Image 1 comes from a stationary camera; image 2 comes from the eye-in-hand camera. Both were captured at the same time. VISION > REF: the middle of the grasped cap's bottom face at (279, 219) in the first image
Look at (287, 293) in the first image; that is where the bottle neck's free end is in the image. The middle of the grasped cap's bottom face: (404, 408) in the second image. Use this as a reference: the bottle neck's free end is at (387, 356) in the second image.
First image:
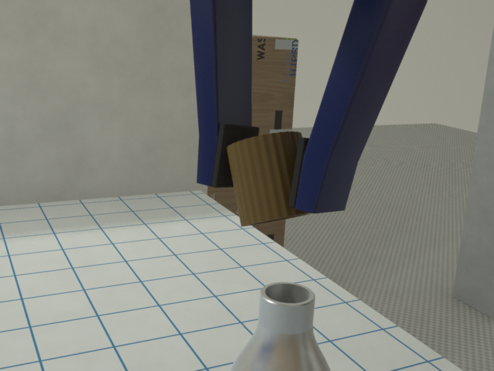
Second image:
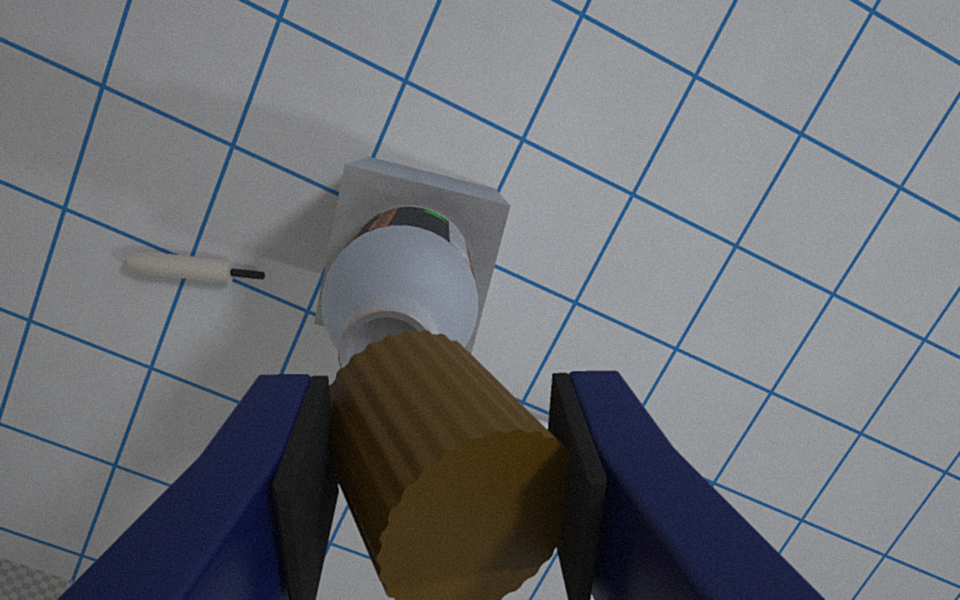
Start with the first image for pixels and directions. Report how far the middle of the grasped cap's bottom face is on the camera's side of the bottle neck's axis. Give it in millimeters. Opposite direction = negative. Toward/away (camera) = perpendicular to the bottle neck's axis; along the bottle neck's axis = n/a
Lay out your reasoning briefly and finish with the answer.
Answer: The first image: leading end at (279, 219), bottle neck at (287, 293)
The second image: leading end at (404, 408), bottle neck at (387, 356)
Let g be the gap along the axis, d the offset away from the first image's camera, and s the offset to the right in the first image
s ≈ -4.8 mm
In the first image it looks 24.6 mm out along the axis: 0.91 g + 0.42 d + 0.01 s = 24.6
In the second image it looks 4.5 mm across the axis (right is positive): 0.75 d - 0.66 s = 4.5
Solving: g = 26.3 mm, d = 1.8 mm
Final answer: -1.8
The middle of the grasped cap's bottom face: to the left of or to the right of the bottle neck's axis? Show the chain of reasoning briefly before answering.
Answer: Leading end at (279, 219), bottle neck at (287, 293)
Gap along the axis ≈ 26.3 mm
Pushed straight on, it lands at (274, 289)
Its miss has a component of 13.6 px to the left
Scale that way ≈ 2.83 px/mm
Offset = 13.6 / 2.83 = 4.8 mm
Final answer: left
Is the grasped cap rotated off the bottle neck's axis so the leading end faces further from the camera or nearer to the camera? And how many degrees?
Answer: 20 degrees nearer
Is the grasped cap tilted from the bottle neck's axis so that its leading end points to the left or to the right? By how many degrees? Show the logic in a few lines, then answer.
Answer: Leading end at (279, 219)
20 mm back along its center line: (268, 162)
If it were straight, that would be at (283, 162)
The difference has a component of 15.3 px to the left
At about 2.93 px/mm, that's 15.3 / 2.93 = 5.2 mm
Its tail end leans asin(5.2 / 20) = 15° that way, so its leading end points to the right
Final answer: 15 degrees right
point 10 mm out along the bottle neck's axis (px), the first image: (289, 266)
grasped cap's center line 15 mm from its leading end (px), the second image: (442, 464)
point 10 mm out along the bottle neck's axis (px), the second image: (382, 376)
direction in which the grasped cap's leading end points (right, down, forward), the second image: [-0.44, -0.36, 0.82]
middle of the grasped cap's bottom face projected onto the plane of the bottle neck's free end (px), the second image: (412, 350)
